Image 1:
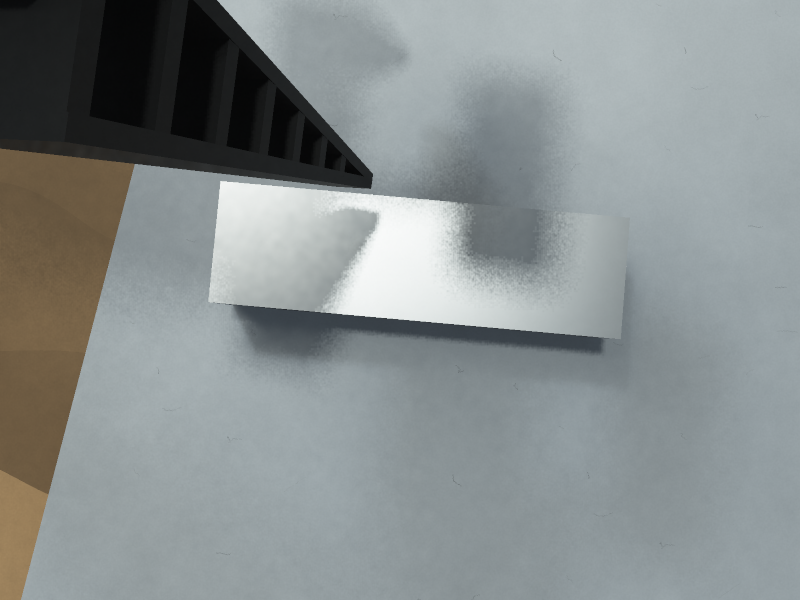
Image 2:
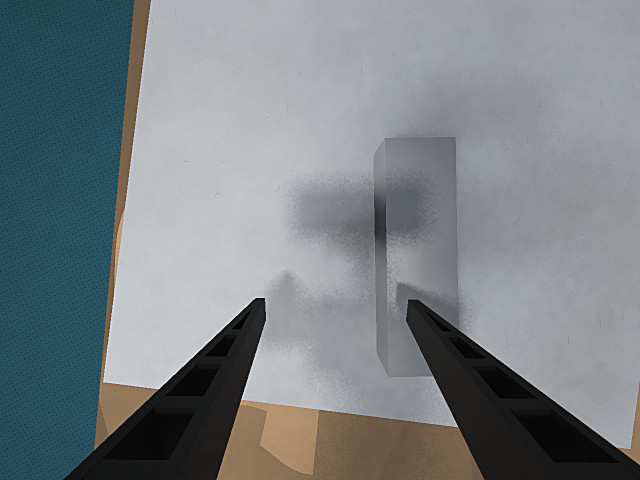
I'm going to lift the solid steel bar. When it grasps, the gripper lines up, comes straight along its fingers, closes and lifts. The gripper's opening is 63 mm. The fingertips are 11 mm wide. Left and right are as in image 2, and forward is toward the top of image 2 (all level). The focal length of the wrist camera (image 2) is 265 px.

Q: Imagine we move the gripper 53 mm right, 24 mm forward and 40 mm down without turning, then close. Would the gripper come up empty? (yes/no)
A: no

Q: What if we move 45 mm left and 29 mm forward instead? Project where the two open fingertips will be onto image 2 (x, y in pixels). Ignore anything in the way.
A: [163, 244] and [305, 245]

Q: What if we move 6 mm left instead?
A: [252, 308] and [393, 310]
